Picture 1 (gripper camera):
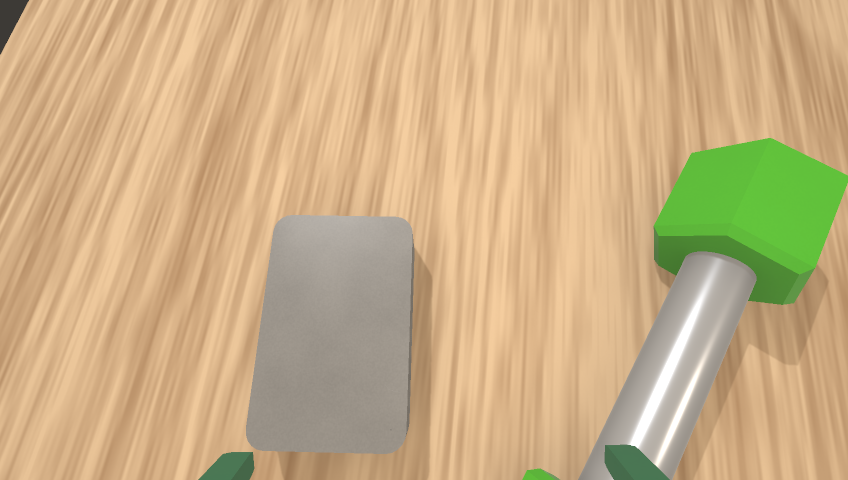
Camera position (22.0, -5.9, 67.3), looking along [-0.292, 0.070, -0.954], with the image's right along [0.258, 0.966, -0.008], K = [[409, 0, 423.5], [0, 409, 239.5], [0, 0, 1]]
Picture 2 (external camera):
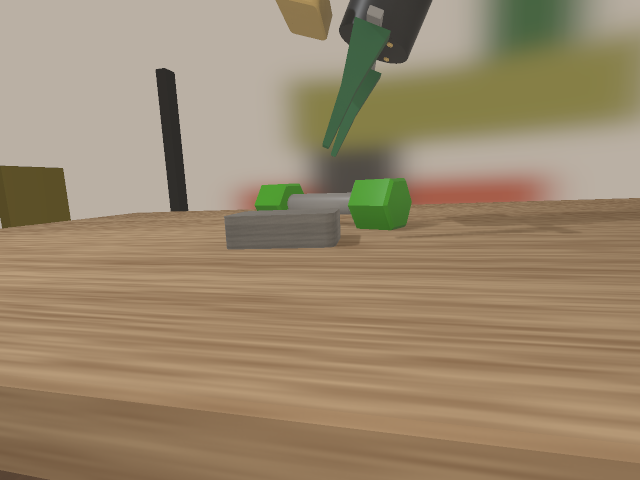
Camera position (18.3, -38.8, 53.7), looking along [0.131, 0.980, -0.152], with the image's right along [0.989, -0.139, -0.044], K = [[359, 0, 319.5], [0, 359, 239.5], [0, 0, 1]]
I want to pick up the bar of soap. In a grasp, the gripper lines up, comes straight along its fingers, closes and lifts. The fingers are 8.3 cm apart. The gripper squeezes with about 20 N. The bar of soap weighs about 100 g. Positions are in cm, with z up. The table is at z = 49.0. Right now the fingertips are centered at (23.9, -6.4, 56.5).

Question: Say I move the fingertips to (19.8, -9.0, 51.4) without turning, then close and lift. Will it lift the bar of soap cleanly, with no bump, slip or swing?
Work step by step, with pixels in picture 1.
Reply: Open fingertips: (222, 336) and (441, 332)
Their height above the table: 2.4 cm
Way in: clear.
The fingers overlap it by 0.3 cm from their tips.
Width at the pads: 5.6 cm
Once gripped, the pads press on it head-on.
Weight: about 100 g
Center of mass: (341, 327)
The pads can hold that.
Answer: Yes.

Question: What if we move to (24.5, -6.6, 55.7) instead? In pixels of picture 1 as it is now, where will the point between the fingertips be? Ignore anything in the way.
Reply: (426, 479)

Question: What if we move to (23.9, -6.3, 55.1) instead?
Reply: (430, 445)
